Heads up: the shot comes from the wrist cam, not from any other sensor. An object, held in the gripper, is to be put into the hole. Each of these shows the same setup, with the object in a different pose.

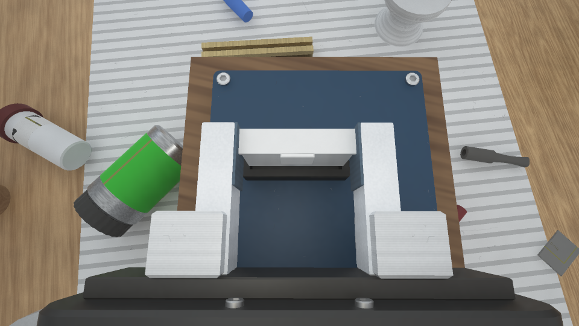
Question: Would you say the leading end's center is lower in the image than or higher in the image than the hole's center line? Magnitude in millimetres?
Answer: 0 mm

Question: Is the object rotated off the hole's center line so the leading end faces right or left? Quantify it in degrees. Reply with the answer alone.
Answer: 0°

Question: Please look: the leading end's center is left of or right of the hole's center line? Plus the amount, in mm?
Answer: 0 mm

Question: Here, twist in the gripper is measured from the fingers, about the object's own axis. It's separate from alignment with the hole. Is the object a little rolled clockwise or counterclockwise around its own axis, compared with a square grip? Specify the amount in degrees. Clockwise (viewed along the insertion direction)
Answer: 0°

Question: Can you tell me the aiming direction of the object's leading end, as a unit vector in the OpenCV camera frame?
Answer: [0.00, 0.23, 0.97]

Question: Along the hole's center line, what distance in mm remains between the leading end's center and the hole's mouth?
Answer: Hard to tell when looking along the axis: roughly 0 to 8 mm. A look from the side would settle it.

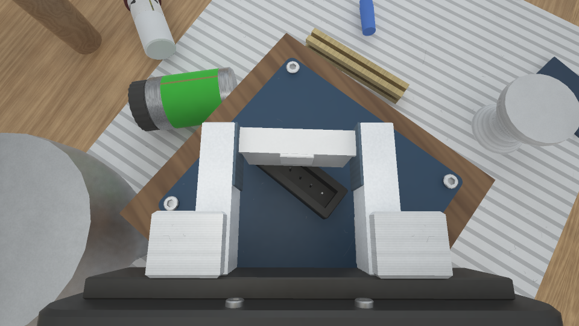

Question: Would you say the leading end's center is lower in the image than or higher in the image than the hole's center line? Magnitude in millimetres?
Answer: Higher, 5 mm

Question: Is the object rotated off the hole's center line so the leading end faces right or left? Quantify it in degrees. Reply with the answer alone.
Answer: 0°

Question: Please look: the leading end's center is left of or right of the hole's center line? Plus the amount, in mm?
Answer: 0 mm

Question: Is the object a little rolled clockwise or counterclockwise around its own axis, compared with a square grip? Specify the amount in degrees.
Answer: Clockwise, 2°

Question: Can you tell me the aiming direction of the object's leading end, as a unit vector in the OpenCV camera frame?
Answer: [0.00, 0.22, 0.97]

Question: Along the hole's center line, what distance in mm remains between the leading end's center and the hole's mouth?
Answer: Hard to tell when looking along the axis: roughly 0 to 11 mm. A look from the side would settle it.

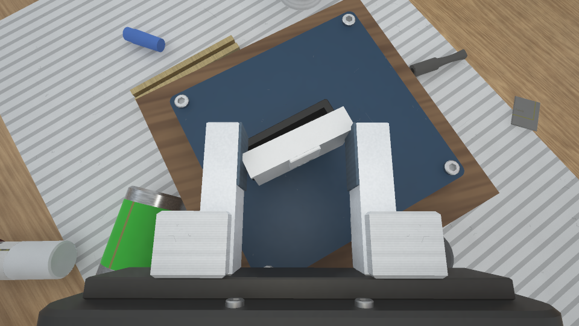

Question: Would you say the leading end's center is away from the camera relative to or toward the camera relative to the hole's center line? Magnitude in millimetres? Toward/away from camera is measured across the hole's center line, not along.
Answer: Toward, 9 mm

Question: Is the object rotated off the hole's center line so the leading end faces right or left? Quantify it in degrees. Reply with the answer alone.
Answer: 0°

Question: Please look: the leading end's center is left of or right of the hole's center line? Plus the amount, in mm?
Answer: Right, 3 mm

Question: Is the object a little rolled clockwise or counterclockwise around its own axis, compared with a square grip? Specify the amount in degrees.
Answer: Counterclockwise, 26°

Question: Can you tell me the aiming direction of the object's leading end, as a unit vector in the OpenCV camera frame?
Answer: [0.00, 0.23, 0.97]

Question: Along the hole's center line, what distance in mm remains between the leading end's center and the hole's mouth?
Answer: 2 mm

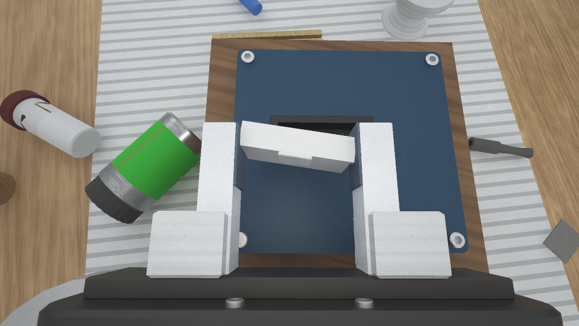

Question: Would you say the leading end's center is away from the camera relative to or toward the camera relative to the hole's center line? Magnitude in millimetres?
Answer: Toward, 15 mm

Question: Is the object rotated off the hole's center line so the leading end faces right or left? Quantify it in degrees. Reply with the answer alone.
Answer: Right, 1°

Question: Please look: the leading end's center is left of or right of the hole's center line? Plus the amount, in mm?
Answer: Left, 8 mm

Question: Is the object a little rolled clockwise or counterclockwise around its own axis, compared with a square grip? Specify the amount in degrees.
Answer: Clockwise, 9°

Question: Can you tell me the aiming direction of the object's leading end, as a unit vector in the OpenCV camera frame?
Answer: [0.00, 0.23, 0.97]

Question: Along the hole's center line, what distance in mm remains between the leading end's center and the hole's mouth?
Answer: 3 mm

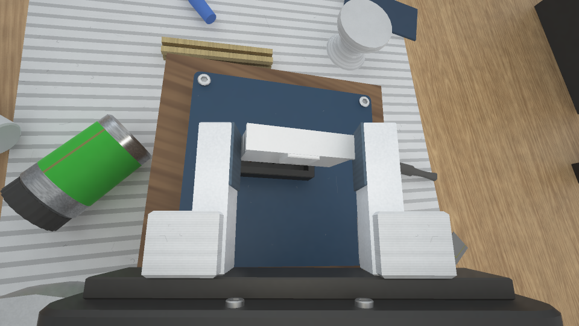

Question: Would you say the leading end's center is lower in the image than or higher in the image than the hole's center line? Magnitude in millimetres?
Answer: Lower, 4 mm

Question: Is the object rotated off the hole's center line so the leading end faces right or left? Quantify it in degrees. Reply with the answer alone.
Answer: Left, 4°

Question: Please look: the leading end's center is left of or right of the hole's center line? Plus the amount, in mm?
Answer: Right, 3 mm

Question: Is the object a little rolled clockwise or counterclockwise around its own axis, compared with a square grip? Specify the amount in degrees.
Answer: Clockwise, 1°

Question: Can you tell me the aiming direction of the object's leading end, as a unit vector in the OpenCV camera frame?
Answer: [-0.31, 0.17, 0.94]

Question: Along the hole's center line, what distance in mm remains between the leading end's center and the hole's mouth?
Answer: 23 mm

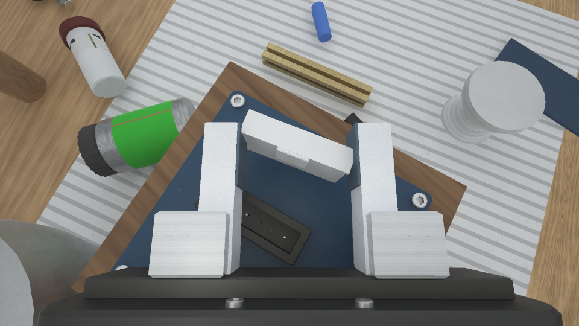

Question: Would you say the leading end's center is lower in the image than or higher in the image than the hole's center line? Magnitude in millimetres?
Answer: Higher, 25 mm

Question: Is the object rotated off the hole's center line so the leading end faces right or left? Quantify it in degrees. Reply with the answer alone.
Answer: Left, 3°

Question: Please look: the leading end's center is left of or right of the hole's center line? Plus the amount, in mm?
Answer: Right, 17 mm

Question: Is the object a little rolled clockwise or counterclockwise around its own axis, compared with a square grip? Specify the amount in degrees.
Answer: Clockwise, 21°

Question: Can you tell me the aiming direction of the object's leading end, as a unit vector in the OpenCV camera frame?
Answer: [-0.05, 0.24, 0.97]

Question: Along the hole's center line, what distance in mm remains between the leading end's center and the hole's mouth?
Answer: Hard to tell when looking along the axis: roughly 0 to 5 mm. A look from the side would settle it.

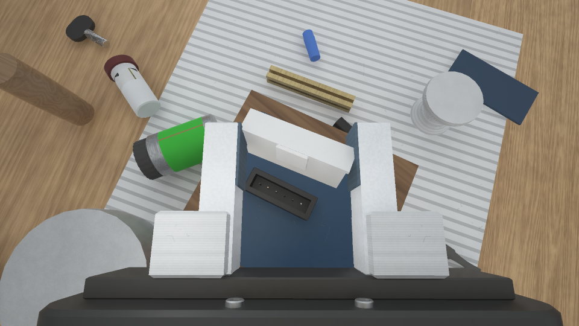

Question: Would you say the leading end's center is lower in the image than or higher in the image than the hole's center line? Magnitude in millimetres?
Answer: Higher, 5 mm

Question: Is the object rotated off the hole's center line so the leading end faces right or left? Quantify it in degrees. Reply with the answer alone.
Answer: Left, 1°

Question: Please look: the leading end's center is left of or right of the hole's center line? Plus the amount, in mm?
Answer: Right, 8 mm

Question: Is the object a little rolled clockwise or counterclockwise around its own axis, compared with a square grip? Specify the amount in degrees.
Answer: Clockwise, 23°

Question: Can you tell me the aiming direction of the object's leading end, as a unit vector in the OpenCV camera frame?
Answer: [-0.02, 0.36, 0.93]

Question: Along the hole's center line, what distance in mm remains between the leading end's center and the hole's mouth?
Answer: Hard to tell when looking along the axis: roughly 53 to 72 mm. A look from the side would settle it.

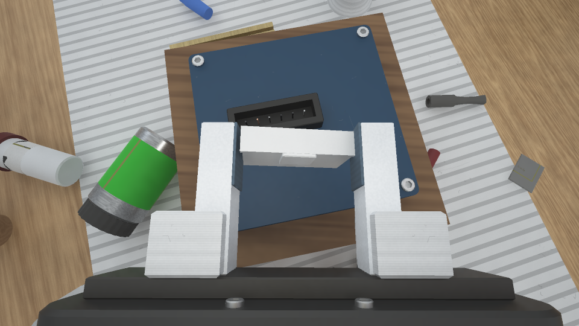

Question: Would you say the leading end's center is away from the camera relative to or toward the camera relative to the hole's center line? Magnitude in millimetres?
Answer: Toward, 26 mm

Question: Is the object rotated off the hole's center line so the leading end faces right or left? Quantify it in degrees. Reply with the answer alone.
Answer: Left, 8°

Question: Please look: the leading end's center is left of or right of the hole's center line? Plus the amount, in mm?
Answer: Right, 6 mm

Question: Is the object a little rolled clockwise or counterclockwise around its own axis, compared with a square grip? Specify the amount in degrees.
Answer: 0°

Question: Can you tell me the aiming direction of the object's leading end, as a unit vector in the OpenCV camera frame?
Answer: [-0.14, 0.24, 0.96]

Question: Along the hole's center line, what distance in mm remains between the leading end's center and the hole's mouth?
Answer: 16 mm
